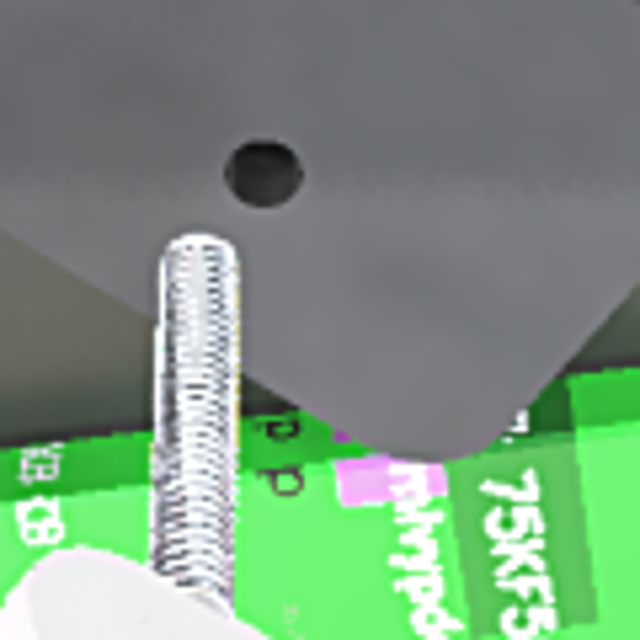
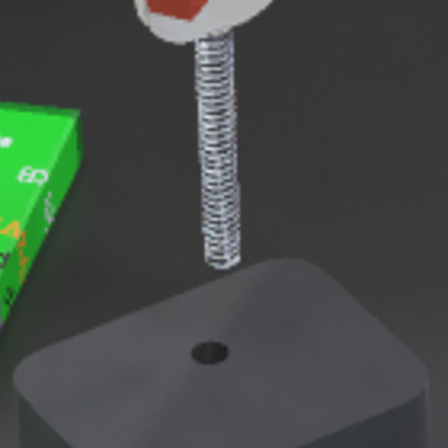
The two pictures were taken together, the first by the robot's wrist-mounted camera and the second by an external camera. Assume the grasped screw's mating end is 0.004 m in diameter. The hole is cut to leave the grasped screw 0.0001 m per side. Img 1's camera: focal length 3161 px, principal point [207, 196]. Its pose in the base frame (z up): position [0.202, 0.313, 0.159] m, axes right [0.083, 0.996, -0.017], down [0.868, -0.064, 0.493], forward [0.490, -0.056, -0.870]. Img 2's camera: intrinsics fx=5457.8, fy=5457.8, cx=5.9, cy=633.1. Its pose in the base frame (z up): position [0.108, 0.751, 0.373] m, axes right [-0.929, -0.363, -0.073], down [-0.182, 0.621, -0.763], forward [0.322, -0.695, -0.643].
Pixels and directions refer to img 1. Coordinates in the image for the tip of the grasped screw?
[200, 264]

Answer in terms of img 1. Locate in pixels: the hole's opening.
[263, 174]

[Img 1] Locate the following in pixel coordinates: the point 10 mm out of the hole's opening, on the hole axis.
[263, 268]

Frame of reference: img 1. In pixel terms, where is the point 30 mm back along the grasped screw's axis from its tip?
[189, 611]

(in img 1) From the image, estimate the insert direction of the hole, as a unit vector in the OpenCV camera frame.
[0.02, -0.49, 0.87]

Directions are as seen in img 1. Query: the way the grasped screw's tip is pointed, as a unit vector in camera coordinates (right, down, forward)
[0.01, -0.48, 0.88]

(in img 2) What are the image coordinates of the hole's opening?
[209, 353]

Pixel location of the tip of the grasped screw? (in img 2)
[222, 259]

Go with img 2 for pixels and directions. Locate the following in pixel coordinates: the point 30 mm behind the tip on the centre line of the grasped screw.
[213, 31]

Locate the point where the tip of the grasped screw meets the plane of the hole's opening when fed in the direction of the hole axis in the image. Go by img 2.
[227, 337]

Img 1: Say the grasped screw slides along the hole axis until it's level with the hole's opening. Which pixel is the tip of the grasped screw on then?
[203, 163]

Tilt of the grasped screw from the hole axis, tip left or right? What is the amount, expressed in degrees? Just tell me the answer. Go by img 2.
left, 1°

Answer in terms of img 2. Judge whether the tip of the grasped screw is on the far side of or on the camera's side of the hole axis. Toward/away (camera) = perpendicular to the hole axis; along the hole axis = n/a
far side

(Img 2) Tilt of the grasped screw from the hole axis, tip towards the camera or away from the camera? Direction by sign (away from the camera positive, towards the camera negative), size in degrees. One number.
1
